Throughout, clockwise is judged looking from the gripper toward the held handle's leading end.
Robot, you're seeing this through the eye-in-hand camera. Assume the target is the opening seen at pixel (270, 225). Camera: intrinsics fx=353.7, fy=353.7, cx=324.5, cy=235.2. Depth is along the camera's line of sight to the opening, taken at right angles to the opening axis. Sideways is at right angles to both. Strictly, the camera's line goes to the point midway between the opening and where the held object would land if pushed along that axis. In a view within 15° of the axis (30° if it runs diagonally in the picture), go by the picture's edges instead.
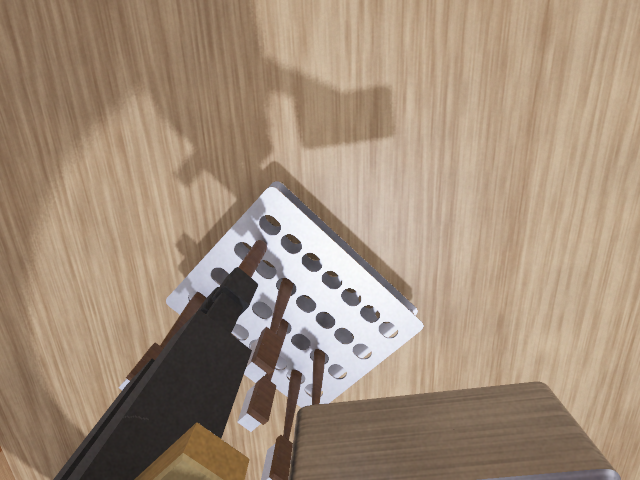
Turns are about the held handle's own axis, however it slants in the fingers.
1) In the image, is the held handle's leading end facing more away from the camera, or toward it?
away
